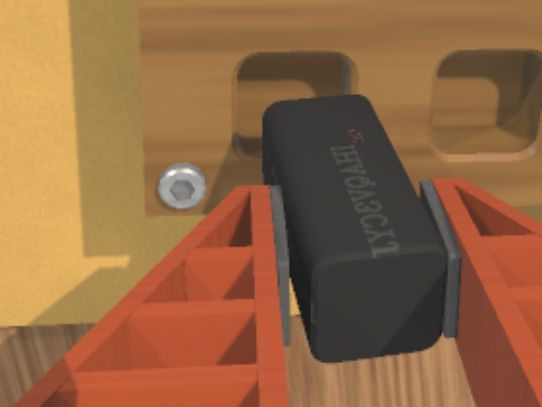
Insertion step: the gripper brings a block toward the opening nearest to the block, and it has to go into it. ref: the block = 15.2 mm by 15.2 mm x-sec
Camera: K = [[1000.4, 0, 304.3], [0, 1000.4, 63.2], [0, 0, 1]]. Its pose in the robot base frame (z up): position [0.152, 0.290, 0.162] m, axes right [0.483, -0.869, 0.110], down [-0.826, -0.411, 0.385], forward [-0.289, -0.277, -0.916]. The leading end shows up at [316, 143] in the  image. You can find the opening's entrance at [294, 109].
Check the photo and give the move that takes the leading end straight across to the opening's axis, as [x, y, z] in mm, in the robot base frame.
[0.6, 3.0, 0.0]
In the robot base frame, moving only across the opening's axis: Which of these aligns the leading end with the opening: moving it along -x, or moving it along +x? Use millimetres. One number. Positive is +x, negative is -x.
0.6
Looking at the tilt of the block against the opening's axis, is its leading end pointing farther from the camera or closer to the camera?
Closer
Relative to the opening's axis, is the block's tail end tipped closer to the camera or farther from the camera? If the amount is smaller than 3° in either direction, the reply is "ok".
Farther
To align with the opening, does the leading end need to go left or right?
Left
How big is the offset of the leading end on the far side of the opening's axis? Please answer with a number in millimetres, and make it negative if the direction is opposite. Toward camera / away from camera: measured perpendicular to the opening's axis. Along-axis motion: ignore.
2.5
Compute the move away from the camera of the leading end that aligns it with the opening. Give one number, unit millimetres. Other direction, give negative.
-2.5
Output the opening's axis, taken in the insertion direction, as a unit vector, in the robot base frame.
[0.00, 0.00, -1.00]
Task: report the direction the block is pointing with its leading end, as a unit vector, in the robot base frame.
[0.03, 0.11, -0.99]
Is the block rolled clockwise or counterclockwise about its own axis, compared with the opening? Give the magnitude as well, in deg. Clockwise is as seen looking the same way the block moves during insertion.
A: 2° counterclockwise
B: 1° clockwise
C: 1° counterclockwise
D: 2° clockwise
A
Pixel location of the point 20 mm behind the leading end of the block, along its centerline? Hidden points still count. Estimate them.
[349, 229]
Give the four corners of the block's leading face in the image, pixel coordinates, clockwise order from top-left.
[265, 103], [367, 94], [363, 180], [266, 190]
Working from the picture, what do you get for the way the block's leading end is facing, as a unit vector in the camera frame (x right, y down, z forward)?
[-0.19, -0.45, 0.87]
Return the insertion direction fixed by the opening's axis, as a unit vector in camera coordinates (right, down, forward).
[-0.11, -0.38, 0.92]
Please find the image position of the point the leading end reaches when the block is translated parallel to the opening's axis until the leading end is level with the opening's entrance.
[310, 121]
